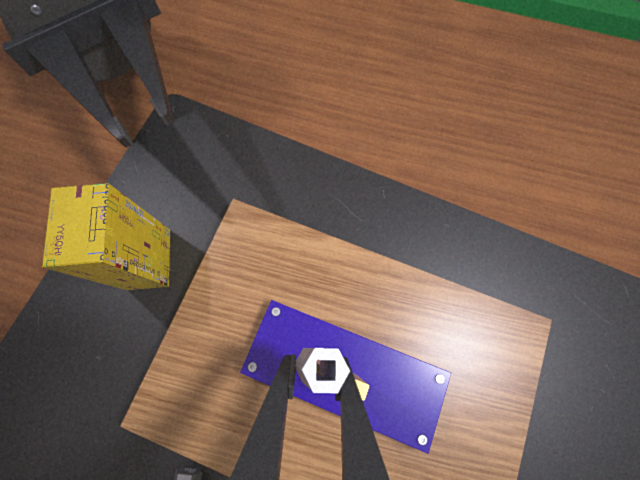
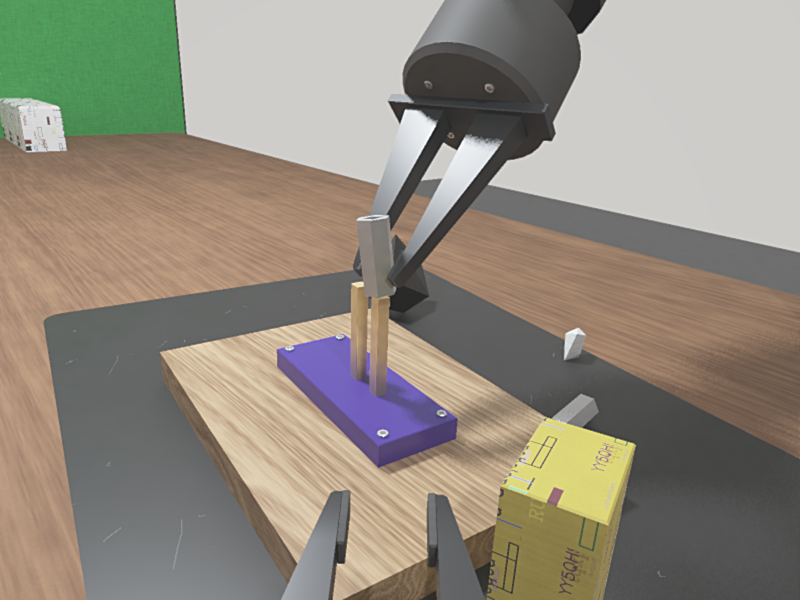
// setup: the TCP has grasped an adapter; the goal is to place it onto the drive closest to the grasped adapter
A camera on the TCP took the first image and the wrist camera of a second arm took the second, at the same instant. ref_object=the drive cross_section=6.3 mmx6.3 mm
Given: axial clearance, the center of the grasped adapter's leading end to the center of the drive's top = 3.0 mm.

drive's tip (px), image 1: (317, 372)
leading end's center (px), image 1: (312, 364)
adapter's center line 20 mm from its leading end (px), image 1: (319, 367)
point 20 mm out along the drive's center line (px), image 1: (317, 376)
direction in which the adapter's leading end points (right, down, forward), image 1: [-0.15, 0.27, 0.95]
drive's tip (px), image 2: (380, 296)
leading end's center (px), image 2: (380, 293)
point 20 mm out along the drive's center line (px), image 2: (381, 255)
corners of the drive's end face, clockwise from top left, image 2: (371, 295), (382, 293), (389, 297), (378, 299)
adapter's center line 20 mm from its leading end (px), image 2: (376, 250)
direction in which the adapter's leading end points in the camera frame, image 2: [0.09, 0.95, 0.28]
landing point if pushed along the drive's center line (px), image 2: (380, 299)
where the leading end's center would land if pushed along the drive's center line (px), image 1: (312, 364)

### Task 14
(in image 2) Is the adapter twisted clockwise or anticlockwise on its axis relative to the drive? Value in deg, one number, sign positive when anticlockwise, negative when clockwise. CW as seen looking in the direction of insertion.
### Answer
19.7

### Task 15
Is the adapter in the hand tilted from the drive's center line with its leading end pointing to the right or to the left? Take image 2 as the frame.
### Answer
right

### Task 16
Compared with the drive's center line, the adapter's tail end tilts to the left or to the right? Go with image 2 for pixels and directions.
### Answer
left

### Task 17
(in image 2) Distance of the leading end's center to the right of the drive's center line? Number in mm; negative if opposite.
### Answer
0

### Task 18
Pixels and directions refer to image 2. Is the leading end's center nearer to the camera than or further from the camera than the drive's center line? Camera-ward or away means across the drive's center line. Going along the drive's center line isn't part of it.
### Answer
nearer

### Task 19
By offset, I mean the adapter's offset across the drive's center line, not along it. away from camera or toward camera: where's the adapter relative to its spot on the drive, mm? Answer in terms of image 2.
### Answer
toward camera, 4 mm

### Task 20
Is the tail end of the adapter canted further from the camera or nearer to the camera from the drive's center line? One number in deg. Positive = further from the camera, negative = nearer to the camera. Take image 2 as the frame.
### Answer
4.7

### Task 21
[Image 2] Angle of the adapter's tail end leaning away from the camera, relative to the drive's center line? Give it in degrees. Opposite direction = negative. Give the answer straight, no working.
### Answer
4.7
